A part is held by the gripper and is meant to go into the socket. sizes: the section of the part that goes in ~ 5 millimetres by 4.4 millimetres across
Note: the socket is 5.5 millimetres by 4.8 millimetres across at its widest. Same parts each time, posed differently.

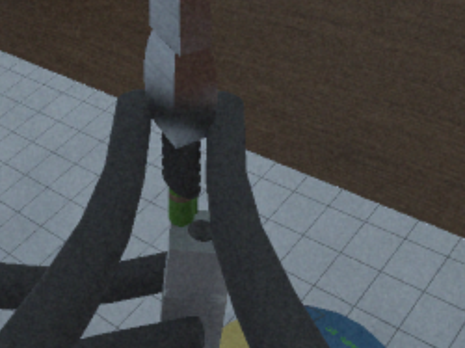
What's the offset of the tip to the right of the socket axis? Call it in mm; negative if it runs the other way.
-3.7

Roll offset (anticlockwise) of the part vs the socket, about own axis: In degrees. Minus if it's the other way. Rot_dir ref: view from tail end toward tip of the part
31

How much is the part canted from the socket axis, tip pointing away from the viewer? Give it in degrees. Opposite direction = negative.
0
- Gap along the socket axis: 0.4 mm

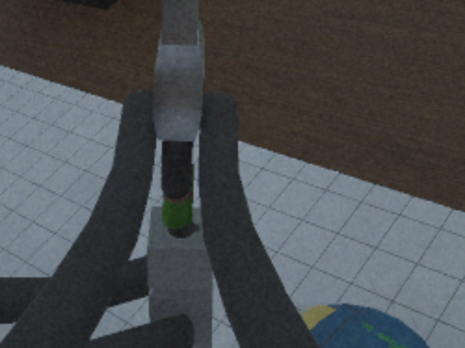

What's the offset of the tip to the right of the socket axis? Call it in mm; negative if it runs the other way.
-1.1

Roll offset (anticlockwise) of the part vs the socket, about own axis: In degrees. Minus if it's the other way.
-1

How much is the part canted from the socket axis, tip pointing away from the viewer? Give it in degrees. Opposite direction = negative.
-4
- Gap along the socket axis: 0.3 mm

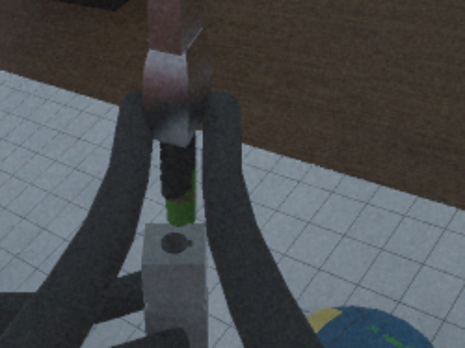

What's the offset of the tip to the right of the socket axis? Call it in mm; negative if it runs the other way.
1.0

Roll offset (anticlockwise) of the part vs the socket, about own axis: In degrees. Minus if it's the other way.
-19

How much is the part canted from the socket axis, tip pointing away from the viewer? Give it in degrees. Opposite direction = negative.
0
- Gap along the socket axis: 4.9 mm

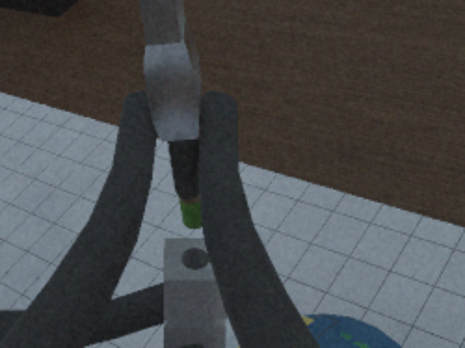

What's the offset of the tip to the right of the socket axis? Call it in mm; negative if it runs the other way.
0.0

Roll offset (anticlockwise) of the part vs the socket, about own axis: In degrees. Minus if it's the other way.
-3

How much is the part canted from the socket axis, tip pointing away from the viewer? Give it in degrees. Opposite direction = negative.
-4
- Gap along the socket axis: 8.3 mm

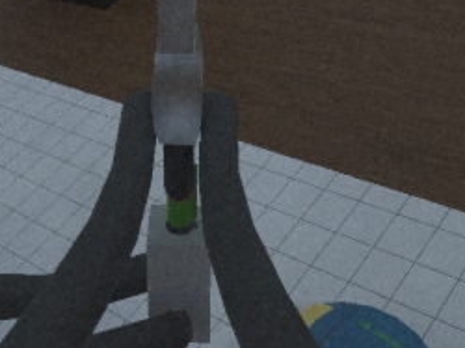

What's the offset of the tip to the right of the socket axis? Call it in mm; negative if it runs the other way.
0.0

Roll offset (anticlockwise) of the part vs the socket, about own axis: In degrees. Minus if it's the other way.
0

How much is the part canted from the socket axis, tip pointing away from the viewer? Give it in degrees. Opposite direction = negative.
0
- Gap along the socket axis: 1.6 mm

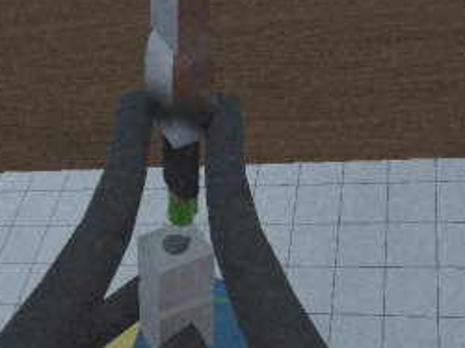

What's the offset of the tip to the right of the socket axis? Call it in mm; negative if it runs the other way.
1.1

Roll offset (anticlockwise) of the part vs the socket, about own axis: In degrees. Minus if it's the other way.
0

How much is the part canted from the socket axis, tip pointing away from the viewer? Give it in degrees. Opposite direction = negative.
0
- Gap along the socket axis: 7.8 mm

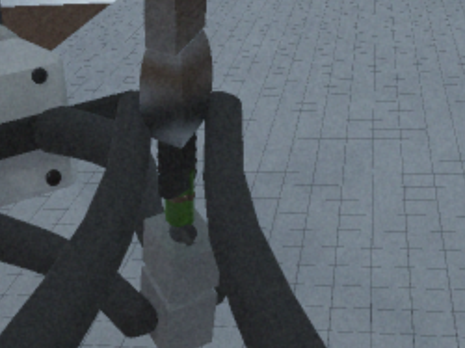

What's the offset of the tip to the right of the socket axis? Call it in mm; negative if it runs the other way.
-1.0

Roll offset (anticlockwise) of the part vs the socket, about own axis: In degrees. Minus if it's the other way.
33

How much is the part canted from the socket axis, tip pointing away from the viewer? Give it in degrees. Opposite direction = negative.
0
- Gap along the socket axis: 1.5 mm

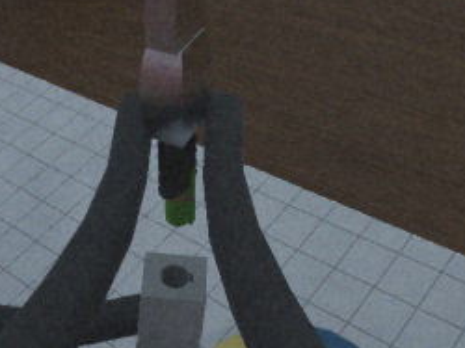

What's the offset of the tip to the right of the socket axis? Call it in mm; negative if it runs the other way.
-0.5

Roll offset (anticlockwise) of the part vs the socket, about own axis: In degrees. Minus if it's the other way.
-25

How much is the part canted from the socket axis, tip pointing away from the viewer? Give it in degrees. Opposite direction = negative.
-1
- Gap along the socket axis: 6.9 mm
